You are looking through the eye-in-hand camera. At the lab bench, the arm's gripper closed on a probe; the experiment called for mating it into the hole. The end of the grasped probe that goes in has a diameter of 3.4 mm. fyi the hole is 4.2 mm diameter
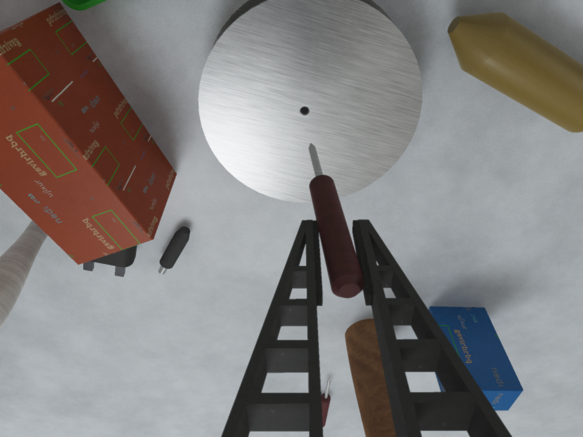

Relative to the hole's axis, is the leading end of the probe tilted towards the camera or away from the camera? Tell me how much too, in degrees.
Away, 0.5 degrees

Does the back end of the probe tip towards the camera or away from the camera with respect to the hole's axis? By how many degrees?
Towards, 0.5 degrees

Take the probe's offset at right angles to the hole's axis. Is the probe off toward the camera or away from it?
away

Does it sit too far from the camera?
Yes.

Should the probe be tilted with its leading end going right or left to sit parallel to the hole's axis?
Right

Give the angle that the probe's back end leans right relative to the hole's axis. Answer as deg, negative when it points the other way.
4.2
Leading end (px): (310, 143)
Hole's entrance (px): (304, 111)
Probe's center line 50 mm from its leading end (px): (326, 204)
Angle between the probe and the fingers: 8.2 degrees
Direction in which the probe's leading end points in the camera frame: [-0.10, -0.61, 0.79]
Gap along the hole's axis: 27 mm
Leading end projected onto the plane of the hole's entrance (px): (308, 117)
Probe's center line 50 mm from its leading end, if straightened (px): (317, 207)
